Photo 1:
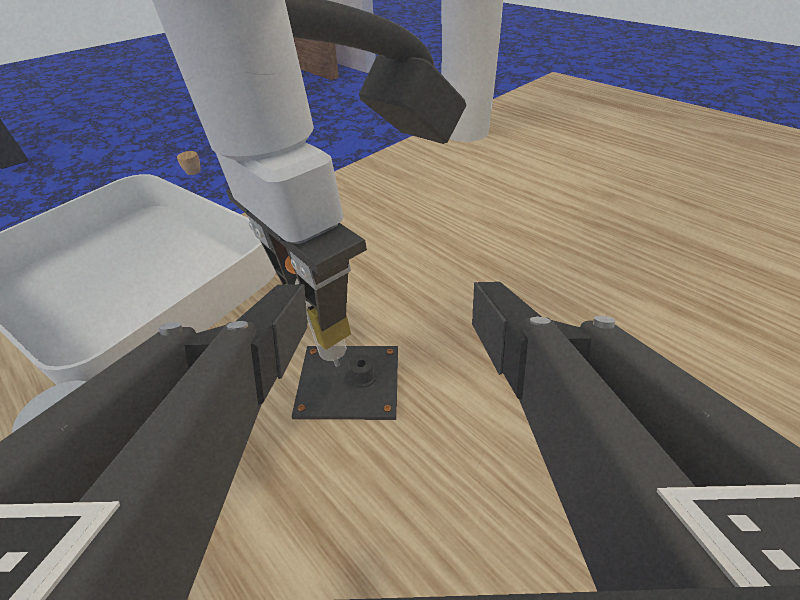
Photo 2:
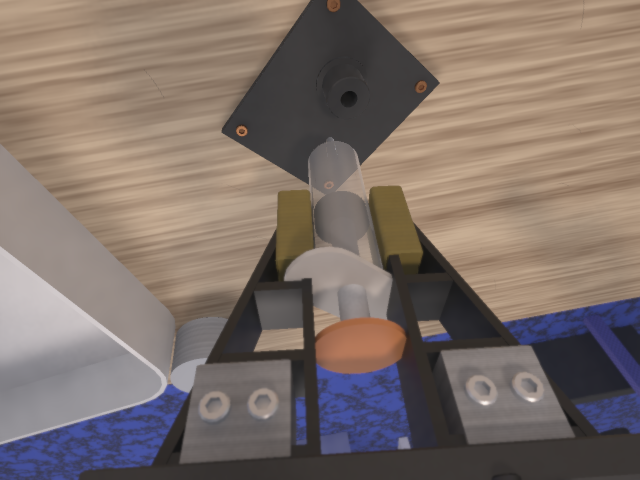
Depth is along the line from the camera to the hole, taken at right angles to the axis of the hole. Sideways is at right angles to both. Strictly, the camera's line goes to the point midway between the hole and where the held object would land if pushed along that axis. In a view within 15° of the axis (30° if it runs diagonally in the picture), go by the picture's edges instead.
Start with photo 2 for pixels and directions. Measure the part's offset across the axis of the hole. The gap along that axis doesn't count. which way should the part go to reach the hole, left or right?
right
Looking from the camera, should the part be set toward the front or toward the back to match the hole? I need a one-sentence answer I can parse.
It should be set toward the front.
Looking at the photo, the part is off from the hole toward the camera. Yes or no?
No
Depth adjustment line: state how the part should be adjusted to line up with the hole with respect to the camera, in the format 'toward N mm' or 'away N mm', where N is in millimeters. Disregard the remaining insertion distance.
toward 10.1 mm
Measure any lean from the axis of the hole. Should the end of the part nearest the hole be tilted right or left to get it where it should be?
left
